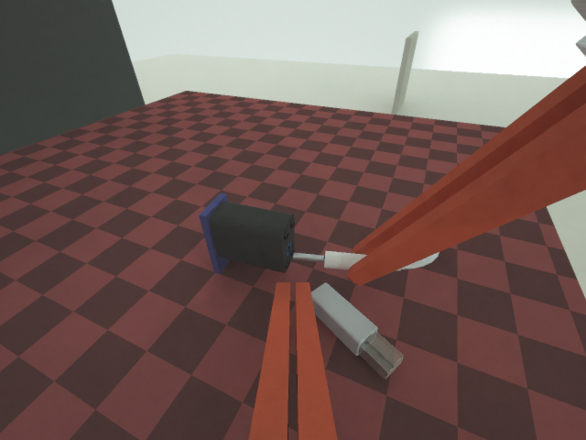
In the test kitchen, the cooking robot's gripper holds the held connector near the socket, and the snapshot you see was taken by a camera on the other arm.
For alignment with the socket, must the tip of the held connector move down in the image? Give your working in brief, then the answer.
Tip at [292, 255], socket at [288, 248]
Gap along the axis ≈ 2.5 mm
Pushed straight in, it lands at [288, 255]
Its miss has a component of 6.0 px down in the image
Scale that way ≈ 1.8 px/mm
Offset = 6.0 / 1.8 = 3.3 mm
So: No

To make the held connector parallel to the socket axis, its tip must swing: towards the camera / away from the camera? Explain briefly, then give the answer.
If it were straight, the held connector would be seen about 76° from end-on
It's seen about 84° from end-on
Its rear end leans 84 - 76 = 8° away from the camera, so its tip points towards the camera
So: Away

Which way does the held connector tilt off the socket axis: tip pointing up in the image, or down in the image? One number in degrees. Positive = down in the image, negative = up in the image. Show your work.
Tip at [292, 255]
30 mm back along its center line: [346, 261]
If it were straight, that would be at [345, 268]
The difference has a component of 6.8 px up in the image
At about 1.86 px/mm, that's 6.8 / 1.86 = 3.7 mm
Its rear end leans asin(3.7 / 30) = 7° that way, so its tip points down in the image
So: 7

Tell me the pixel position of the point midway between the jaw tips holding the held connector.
[354, 266]

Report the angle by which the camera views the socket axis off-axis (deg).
75

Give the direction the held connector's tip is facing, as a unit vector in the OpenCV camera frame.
[-0.99, -0.08, 0.12]

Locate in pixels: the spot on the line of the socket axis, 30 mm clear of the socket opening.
[342, 260]
